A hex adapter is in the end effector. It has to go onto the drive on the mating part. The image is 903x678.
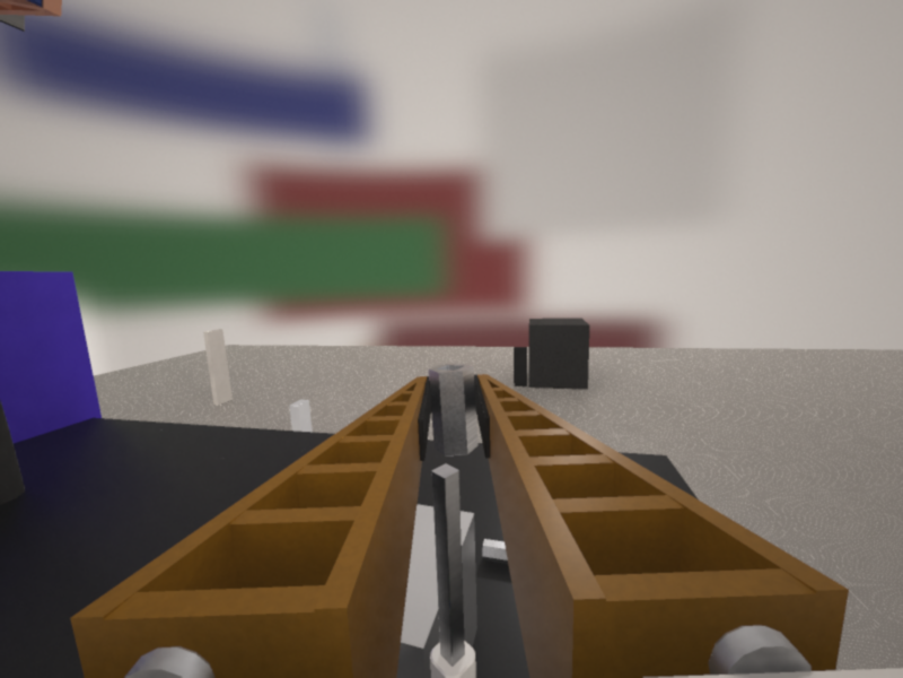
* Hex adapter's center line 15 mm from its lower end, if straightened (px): (454, 402)
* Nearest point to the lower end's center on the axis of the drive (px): (444, 450)
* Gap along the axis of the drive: 6.8 mm
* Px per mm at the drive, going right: 3.2
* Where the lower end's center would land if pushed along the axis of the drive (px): (456, 467)
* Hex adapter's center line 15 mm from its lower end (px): (453, 401)
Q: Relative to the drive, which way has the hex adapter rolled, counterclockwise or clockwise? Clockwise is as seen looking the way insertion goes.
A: Counterclockwise
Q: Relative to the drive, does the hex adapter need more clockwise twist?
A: Yes.
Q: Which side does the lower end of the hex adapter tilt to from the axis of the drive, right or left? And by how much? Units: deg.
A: 1.7° right
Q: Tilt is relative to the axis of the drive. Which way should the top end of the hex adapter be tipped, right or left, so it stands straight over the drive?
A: It should be tipped right.
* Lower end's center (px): (456, 447)
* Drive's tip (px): (445, 470)
